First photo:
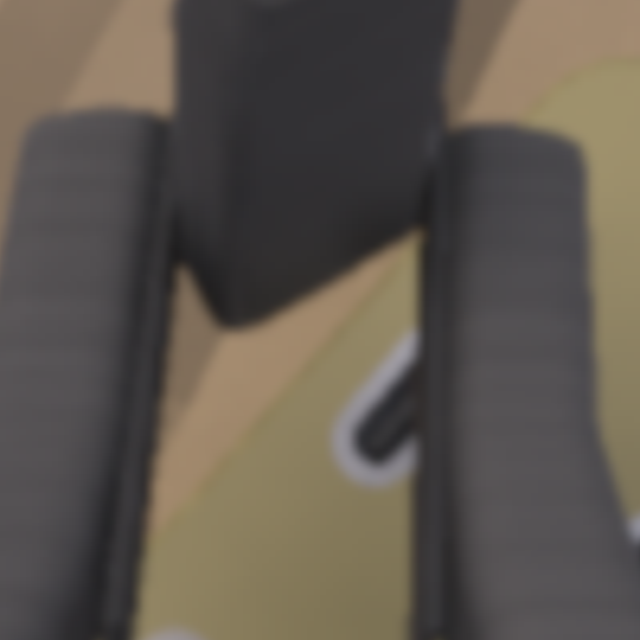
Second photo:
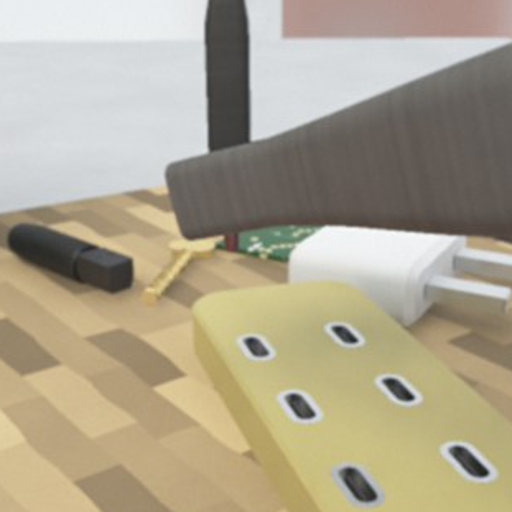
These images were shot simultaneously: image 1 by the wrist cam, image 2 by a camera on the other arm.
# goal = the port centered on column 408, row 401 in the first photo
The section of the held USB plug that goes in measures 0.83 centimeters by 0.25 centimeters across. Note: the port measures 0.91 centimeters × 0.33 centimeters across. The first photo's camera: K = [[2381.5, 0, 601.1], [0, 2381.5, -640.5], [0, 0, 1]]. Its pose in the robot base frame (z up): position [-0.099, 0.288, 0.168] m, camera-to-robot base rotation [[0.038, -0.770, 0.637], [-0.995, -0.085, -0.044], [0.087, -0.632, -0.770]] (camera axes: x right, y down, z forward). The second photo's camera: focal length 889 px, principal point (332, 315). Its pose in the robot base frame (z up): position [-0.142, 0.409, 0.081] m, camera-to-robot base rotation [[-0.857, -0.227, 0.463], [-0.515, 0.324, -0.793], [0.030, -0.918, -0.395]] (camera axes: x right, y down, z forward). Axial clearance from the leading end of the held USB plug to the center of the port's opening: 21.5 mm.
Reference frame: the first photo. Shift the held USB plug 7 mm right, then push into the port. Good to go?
Not yet. Tilt the held USB plug's tail end 2° left, pivoting on its bottom. Turn it 18° counterclockwise, as seen from its tail end. Then make that move, and guide it straight in.
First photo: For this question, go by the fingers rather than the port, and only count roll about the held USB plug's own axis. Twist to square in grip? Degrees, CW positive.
+32°
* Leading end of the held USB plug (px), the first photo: (298, 281)
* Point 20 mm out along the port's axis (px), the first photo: (417, 297)
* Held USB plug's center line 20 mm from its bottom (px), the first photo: (309, 134)
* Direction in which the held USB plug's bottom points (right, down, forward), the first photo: [-0.12, 0.66, 0.75]
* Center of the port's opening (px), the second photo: (255, 347)
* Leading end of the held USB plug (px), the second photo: (232, 245)
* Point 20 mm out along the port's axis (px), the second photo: (255, 244)
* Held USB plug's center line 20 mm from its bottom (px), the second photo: (229, 126)
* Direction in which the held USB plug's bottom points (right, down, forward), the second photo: [-0.02, 0.94, 0.35]
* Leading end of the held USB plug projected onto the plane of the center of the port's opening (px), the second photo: (234, 360)
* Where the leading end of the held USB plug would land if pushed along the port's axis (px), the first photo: (302, 396)
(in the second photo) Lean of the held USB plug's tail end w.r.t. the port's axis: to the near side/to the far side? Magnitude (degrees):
3° to the far side
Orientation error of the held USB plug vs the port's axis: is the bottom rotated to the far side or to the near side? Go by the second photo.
Near side
